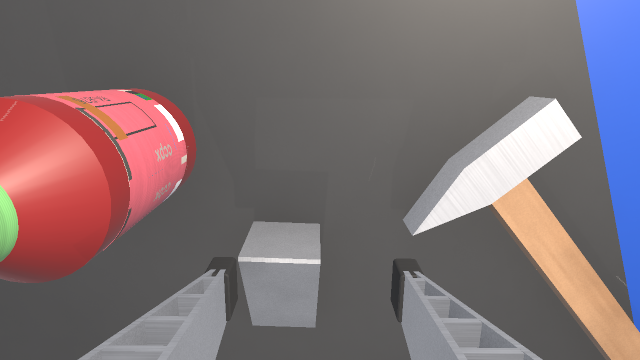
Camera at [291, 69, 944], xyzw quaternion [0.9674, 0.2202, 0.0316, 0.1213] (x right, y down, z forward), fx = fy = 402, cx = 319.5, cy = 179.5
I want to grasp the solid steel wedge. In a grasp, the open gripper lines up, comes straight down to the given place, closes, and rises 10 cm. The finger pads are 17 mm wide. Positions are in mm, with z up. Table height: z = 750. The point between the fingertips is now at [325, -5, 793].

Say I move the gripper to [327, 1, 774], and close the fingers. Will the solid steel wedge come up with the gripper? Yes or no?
No

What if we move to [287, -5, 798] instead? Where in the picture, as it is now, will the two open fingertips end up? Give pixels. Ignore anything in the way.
[143, 247] and [307, 248]

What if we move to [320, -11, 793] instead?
[221, 286] and [375, 288]

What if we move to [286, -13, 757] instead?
[172, 226] and [302, 227]

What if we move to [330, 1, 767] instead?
[261, 245] and [397, 246]

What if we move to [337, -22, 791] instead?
[248, 319] and [396, 320]
